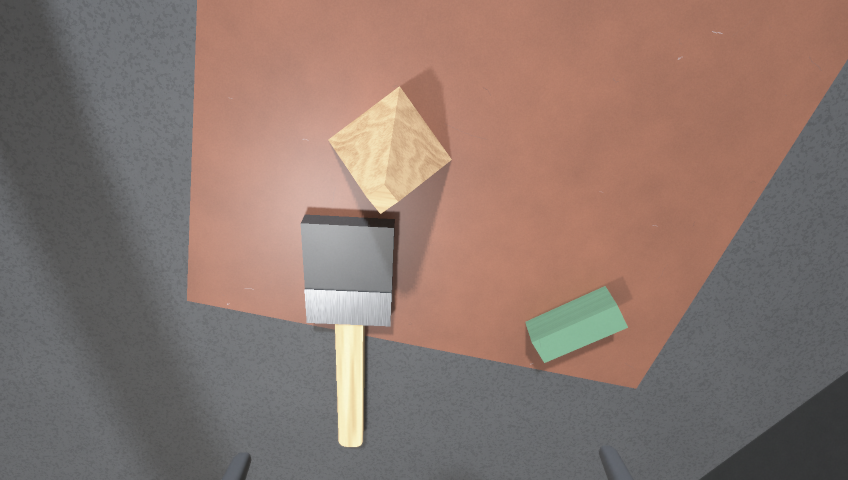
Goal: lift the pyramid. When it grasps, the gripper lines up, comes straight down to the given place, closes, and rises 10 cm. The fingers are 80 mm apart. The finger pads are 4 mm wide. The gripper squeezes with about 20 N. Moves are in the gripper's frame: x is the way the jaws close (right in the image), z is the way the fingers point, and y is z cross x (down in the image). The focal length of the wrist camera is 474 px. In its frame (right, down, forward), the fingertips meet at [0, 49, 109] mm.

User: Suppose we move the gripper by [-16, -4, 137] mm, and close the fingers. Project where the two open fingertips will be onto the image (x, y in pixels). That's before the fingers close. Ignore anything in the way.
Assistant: [305, 202] and [471, 199]

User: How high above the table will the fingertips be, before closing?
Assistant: 48 mm

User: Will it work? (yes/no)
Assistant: no
